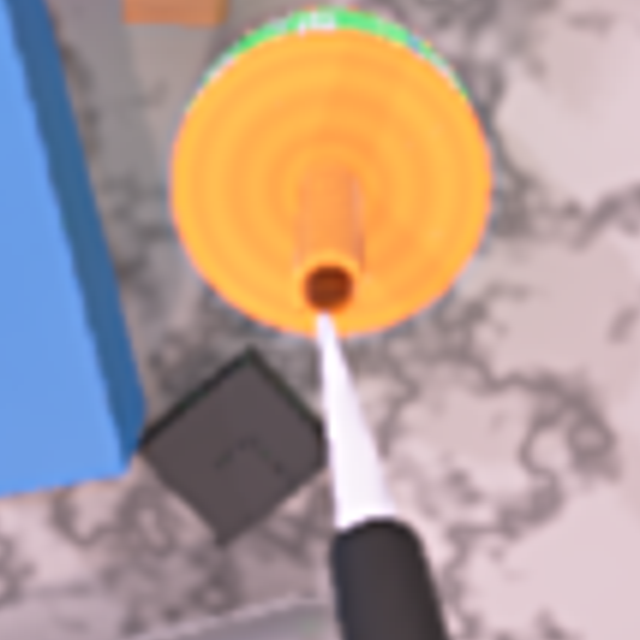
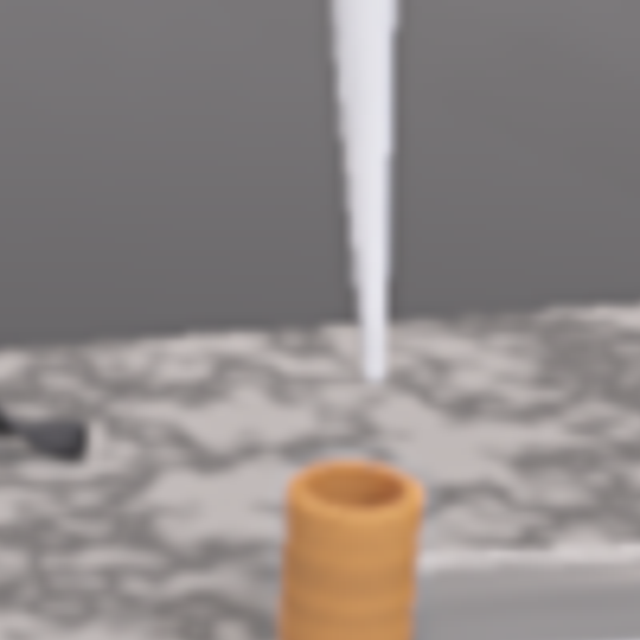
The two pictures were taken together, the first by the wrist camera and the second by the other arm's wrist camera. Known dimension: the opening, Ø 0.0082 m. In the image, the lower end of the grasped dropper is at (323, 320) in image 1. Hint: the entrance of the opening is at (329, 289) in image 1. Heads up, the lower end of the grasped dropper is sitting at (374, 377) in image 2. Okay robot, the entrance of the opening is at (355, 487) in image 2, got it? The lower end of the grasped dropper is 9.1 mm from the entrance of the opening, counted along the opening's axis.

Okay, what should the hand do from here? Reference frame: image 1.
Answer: Tilt the grasped dropper's back end 6.2° left and 7.2° closer to the camera, pivoting on its leading end. Move the grasped dropper 0.8 mm right and 1.5 mm closer to the camera. Then guide it straight in.
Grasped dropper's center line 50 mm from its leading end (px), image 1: (370, 528)
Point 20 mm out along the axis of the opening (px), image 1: (329, 337)
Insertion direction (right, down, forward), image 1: [0.06, -0.24, 0.97]
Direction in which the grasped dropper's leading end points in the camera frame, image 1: [-0.05, -0.36, 0.93]
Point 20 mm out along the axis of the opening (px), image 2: (372, 252)
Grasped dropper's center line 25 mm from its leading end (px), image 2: (364, 61)
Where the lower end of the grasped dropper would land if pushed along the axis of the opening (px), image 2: (366, 480)
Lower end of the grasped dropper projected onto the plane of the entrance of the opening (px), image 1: (324, 298)
